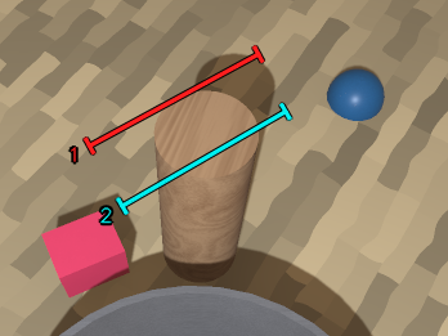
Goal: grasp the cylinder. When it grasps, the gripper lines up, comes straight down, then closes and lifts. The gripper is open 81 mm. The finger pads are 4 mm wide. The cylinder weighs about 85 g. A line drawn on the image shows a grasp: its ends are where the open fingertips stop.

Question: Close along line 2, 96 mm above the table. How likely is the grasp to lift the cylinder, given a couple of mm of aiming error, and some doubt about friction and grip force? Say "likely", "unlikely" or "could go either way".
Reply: likely
